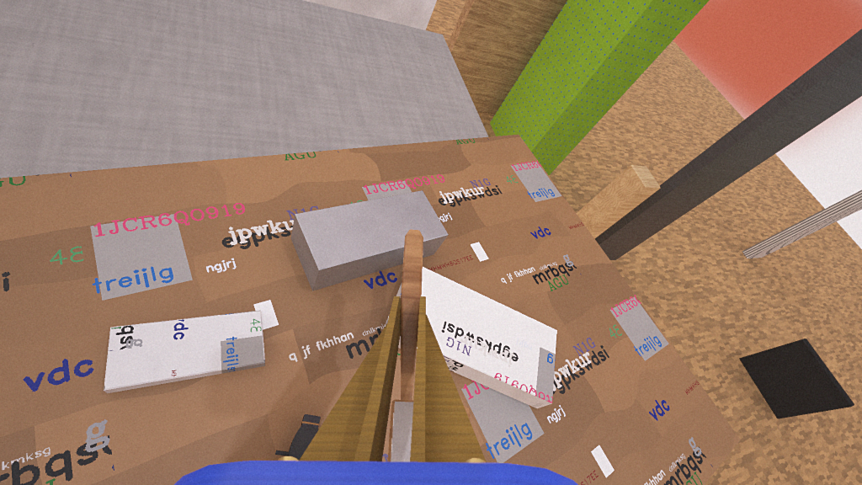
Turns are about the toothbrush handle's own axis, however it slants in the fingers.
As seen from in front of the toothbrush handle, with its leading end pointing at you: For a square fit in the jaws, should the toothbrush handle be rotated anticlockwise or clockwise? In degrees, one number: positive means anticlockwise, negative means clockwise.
-6
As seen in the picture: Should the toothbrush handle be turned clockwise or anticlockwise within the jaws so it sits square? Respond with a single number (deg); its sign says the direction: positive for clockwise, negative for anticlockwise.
-6
